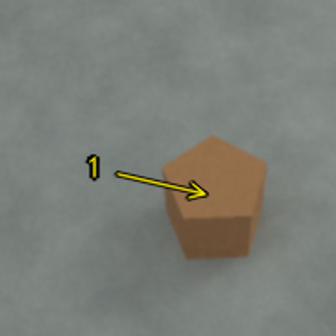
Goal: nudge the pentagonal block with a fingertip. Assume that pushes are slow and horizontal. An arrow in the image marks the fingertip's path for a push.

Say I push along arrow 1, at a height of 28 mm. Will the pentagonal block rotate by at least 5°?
No.
